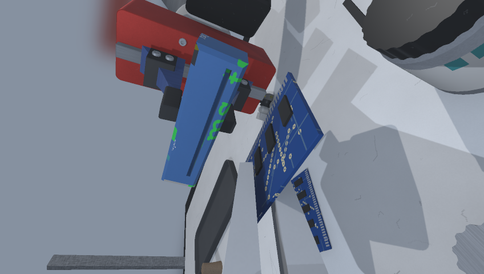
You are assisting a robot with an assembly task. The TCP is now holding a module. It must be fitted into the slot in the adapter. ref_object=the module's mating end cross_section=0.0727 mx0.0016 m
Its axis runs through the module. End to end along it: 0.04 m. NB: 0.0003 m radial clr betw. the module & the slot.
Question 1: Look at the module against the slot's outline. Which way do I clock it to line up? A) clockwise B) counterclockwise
A
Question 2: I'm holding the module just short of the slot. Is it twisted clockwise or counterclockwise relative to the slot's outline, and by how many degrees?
Counterclockwise, 5.2 degrees.
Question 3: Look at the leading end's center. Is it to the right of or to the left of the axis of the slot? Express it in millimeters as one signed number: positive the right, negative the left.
+27.8
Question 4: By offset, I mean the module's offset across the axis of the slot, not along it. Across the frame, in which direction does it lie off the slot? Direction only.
right
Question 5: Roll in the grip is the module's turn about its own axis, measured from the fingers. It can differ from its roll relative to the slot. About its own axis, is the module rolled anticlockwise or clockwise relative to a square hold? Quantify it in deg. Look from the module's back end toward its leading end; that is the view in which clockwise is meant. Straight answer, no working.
Clockwise, 20.6°
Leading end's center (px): (258, 137)
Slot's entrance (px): (204, 134)
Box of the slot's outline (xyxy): [186, 70, 231, 176]
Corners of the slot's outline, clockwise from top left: (225, 70), (231, 72), (190, 176), (186, 175)
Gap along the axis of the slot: 1.2 mm
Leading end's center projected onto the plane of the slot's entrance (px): (258, 136)
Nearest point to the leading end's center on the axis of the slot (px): (204, 135)
